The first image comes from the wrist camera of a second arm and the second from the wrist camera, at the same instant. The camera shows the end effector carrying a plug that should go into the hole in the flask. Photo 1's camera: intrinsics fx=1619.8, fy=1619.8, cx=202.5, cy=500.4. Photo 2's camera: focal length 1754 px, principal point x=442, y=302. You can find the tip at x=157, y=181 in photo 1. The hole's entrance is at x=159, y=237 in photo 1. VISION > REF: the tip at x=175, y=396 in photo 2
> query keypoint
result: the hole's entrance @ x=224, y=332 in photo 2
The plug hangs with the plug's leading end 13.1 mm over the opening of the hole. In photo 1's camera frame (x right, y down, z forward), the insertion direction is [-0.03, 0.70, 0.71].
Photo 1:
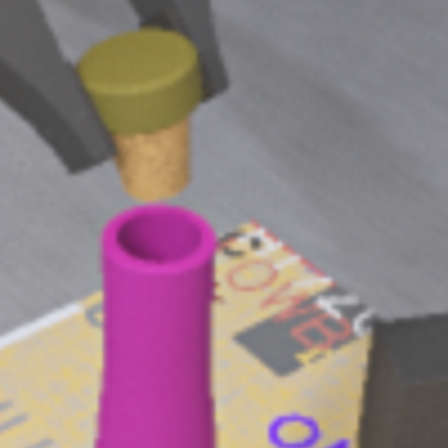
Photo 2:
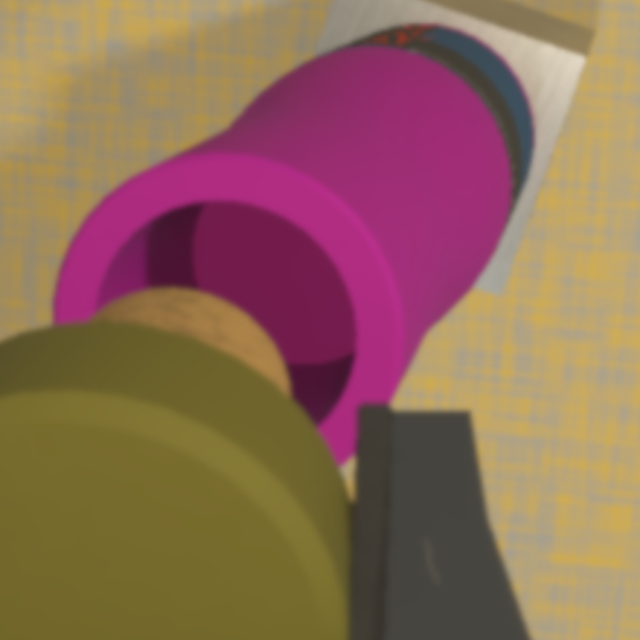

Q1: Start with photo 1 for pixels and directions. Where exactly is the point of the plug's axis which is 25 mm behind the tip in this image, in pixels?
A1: x=136, y=69

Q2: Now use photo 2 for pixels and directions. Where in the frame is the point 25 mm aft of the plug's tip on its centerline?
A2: x=89, y=617

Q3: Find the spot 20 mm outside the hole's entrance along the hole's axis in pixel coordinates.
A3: x=140, y=415

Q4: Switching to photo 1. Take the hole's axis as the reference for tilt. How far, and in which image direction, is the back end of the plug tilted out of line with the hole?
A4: 10° to the left

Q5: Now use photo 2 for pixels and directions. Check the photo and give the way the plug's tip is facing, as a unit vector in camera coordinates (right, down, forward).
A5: [0.01, -0.35, 0.94]

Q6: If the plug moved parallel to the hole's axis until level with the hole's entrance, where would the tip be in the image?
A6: x=226, y=344

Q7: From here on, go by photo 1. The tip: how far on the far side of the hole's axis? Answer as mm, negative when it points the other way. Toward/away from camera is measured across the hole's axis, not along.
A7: 0.5

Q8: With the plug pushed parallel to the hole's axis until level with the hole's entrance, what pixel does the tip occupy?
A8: x=156, y=235

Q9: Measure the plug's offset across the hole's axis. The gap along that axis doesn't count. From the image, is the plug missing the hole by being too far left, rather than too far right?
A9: Yes

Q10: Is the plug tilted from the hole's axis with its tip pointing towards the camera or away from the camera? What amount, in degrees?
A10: towards, 2°

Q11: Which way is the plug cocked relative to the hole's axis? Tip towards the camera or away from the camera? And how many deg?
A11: towards, 2°
